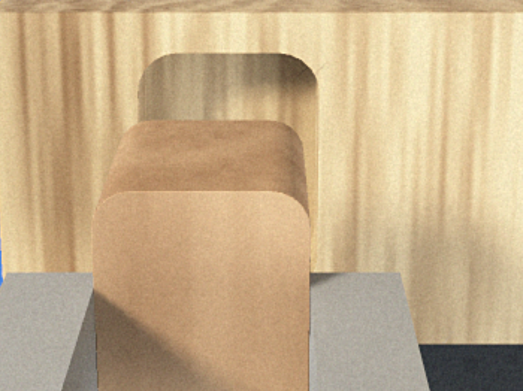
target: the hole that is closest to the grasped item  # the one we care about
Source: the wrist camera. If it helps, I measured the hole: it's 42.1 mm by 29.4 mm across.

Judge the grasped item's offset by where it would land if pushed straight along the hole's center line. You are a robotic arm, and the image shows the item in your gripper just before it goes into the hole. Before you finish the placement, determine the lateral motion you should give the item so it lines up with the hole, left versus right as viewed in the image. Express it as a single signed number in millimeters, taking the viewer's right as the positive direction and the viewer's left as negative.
+1.5 mm
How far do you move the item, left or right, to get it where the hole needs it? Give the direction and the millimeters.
1.5 mm right
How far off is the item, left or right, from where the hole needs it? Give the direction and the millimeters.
1.5 mm left
